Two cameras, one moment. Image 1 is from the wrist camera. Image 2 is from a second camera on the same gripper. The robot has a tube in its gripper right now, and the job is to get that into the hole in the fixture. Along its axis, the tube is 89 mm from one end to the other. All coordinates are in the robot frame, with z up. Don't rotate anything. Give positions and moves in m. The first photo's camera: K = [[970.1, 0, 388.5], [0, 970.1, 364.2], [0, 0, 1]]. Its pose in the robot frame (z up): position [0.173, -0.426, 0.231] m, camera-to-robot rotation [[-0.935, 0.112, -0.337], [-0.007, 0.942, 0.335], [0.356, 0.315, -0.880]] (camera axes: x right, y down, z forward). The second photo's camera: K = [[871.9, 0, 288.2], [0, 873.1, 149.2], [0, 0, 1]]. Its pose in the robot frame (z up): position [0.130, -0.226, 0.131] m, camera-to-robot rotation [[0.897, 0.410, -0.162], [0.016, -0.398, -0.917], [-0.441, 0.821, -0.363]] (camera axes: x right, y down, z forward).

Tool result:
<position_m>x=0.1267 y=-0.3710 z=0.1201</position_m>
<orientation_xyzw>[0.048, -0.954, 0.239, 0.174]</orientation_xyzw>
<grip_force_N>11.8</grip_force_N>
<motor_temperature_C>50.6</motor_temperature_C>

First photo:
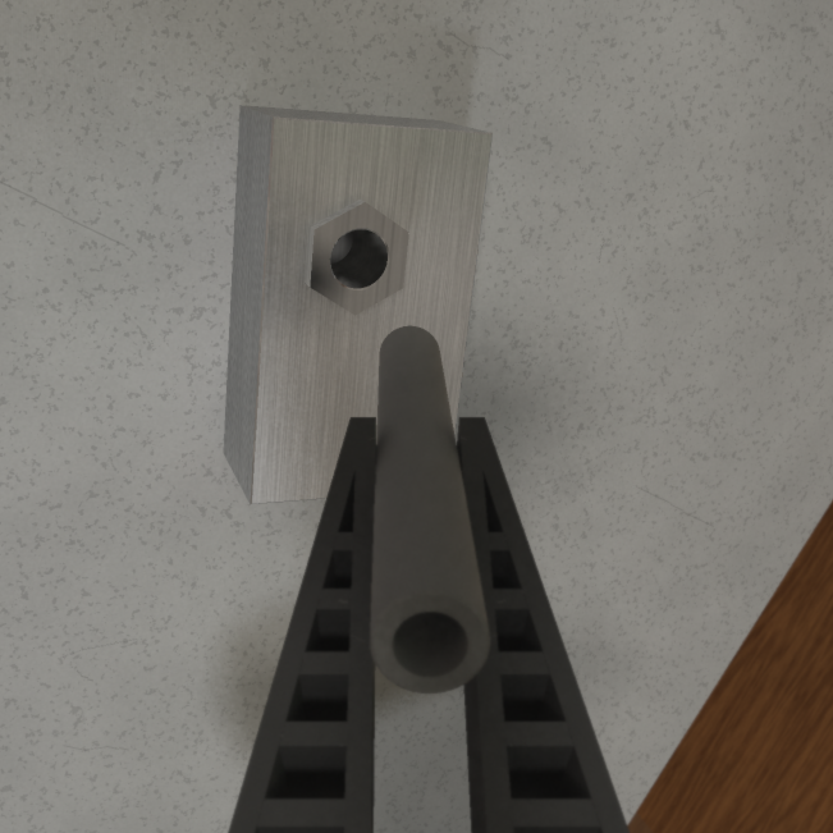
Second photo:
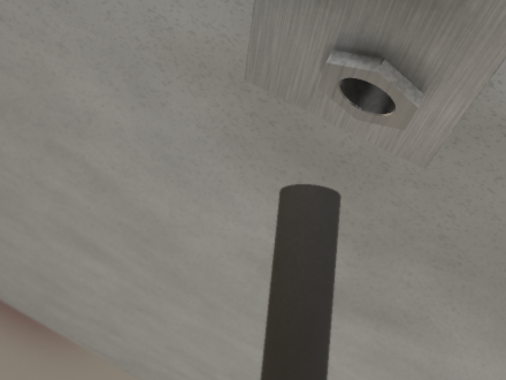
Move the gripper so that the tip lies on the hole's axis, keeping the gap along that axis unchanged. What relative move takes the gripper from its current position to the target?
x=-0.0003 y=-0.0111 z=0.0000
